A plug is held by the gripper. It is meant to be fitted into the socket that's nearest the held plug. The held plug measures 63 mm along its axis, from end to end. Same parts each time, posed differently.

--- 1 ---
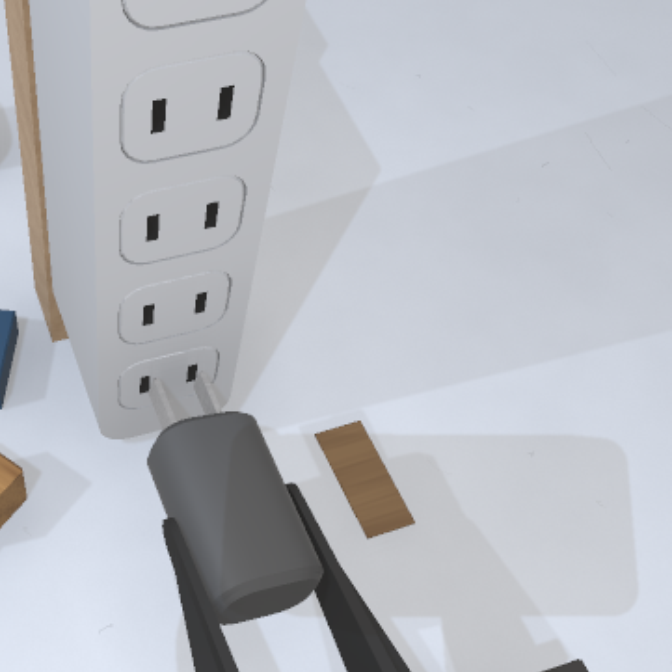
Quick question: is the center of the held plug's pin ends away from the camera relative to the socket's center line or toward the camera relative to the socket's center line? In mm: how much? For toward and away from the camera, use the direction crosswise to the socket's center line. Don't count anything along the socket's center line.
away, 1.1 mm
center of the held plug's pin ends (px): (175, 381)
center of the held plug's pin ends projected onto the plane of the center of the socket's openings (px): (174, 378)

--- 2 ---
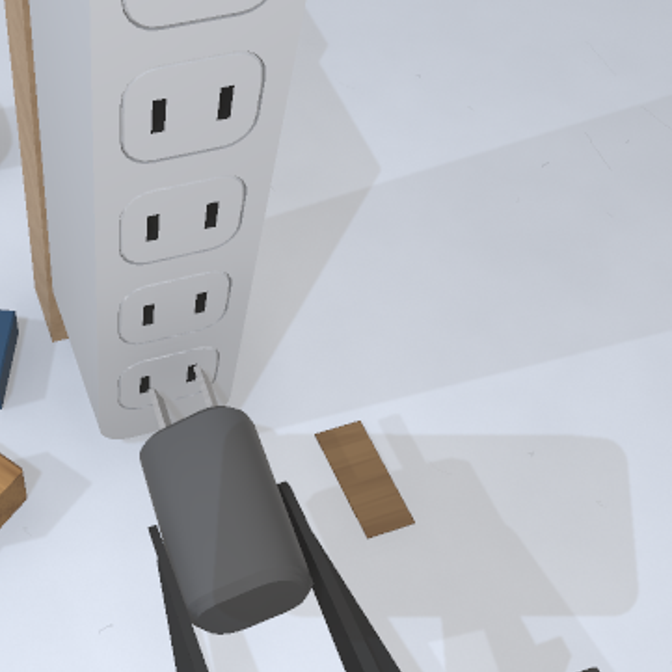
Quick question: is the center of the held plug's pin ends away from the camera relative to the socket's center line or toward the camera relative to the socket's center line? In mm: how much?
toward, 4.6 mm
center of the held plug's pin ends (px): (177, 382)
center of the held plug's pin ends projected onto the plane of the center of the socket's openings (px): (171, 367)

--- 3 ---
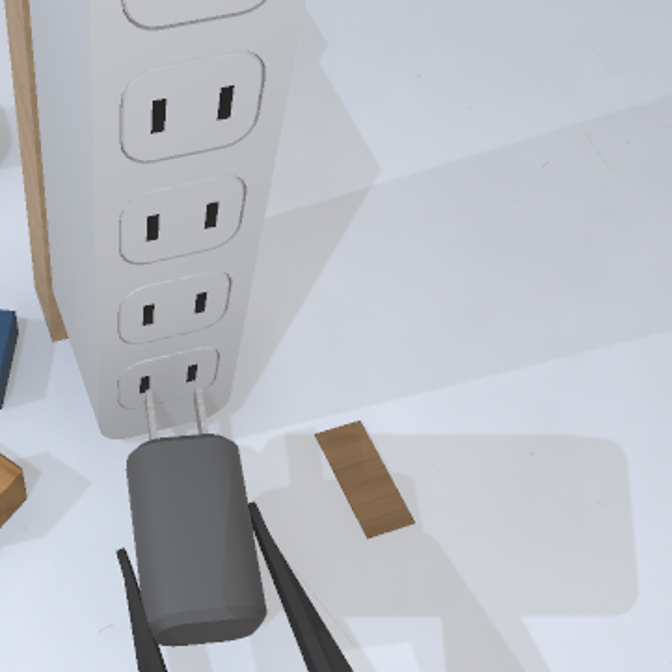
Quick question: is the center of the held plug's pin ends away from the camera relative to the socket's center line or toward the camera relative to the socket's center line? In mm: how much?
away, 1.9 mm
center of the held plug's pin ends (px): (172, 393)
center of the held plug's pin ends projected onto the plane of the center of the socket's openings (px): (168, 383)

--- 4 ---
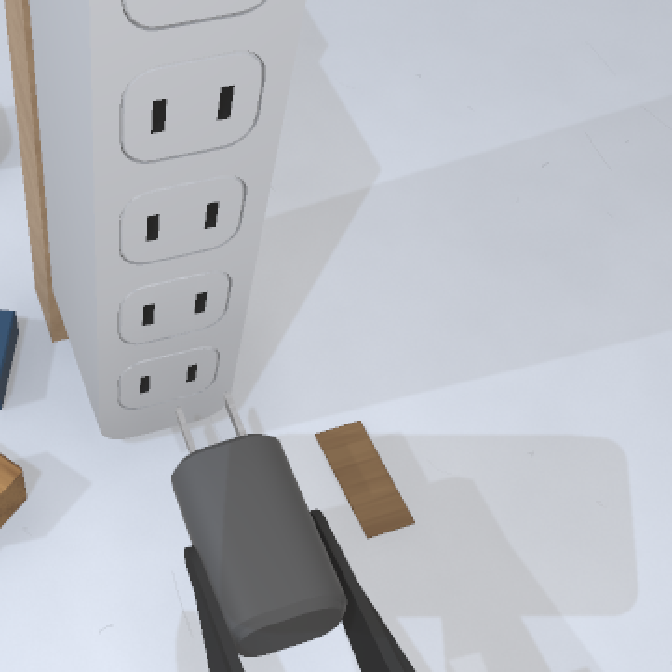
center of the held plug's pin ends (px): (202, 405)
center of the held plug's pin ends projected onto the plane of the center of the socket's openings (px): (190, 373)

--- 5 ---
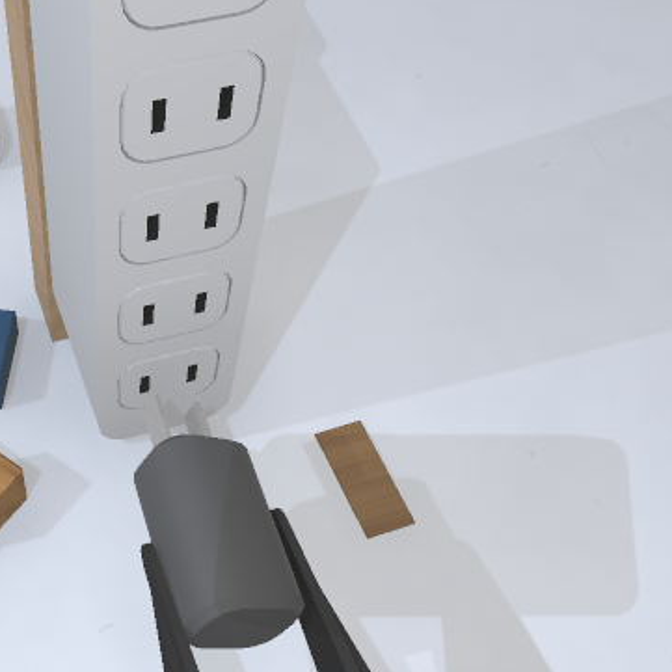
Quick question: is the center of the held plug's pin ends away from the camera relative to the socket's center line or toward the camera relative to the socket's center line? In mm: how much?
away, 1.0 mm
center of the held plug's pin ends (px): (171, 405)
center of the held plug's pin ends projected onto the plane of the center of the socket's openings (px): (162, 383)
